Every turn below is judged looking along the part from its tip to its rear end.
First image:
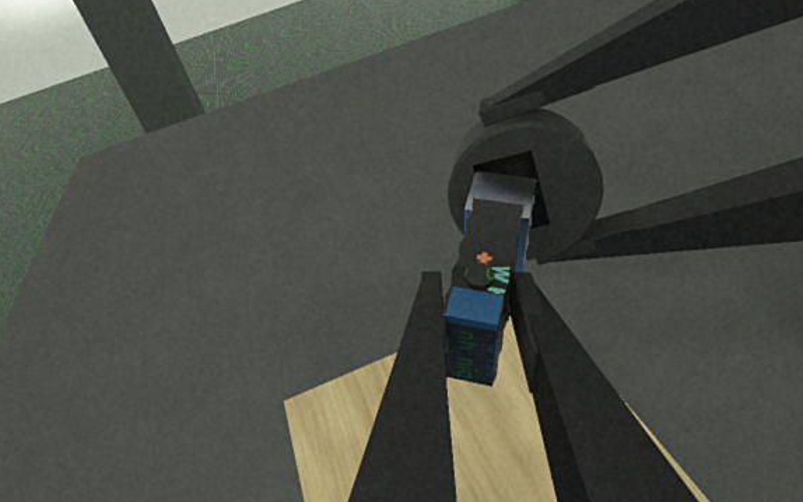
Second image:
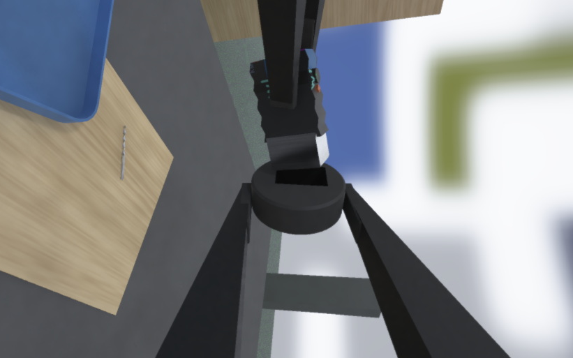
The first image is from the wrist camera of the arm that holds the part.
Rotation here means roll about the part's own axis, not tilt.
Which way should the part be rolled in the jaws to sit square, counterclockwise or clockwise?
counterclockwise
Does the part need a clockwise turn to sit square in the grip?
no
